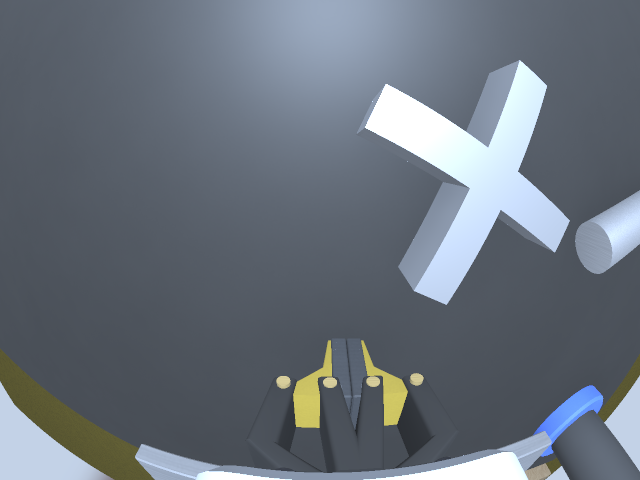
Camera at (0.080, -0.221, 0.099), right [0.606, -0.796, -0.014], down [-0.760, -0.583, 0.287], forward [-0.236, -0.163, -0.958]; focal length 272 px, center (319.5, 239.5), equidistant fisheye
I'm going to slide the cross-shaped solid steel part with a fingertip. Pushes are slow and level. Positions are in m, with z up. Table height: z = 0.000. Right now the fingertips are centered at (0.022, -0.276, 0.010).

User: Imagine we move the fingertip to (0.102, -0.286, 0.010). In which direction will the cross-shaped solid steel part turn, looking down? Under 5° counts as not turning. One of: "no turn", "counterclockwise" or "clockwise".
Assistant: counterclockwise

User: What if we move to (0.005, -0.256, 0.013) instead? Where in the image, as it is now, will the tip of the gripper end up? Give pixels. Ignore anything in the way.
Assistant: (283, 363)

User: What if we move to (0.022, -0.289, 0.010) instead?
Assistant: (366, 370)
